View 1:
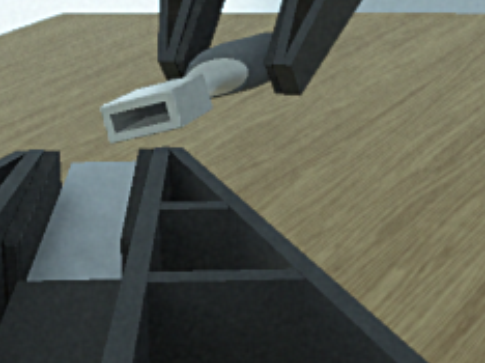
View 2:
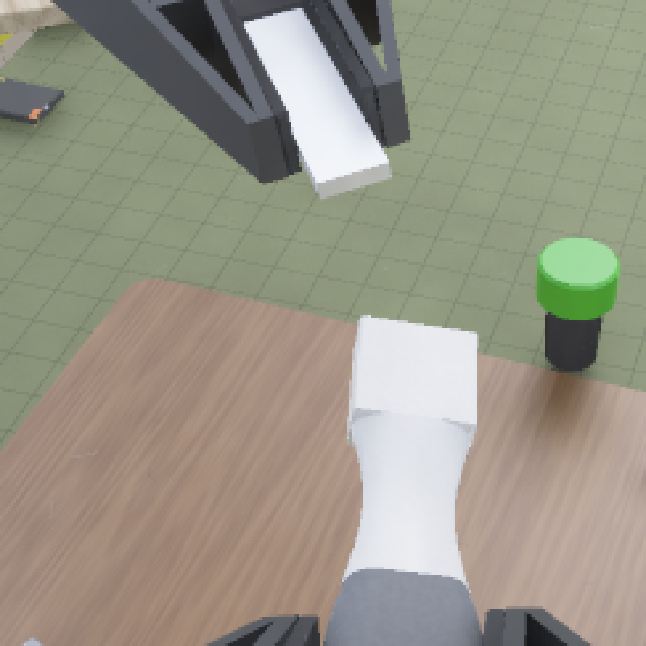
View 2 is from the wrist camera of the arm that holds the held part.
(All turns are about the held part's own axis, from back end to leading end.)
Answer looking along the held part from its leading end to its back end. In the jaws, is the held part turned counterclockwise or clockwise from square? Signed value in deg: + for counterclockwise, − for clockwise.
15

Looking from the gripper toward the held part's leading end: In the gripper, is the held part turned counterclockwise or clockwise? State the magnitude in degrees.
15° clockwise
